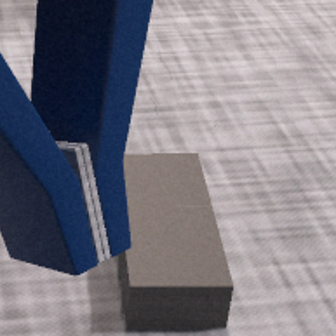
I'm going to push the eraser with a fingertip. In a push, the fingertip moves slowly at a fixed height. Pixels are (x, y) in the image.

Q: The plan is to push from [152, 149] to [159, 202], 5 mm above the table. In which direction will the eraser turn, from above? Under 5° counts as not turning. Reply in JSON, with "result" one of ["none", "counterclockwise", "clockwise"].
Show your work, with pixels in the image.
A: In the image, it goes mostly down.
The center of mass is at [165, 234]. Projected to the push's height, it's at [164, 239].
The push's line passes through the center of mass.
Pushing down, through the center of mass, slides it with almost no turn.
Answer: {"result": "none"}
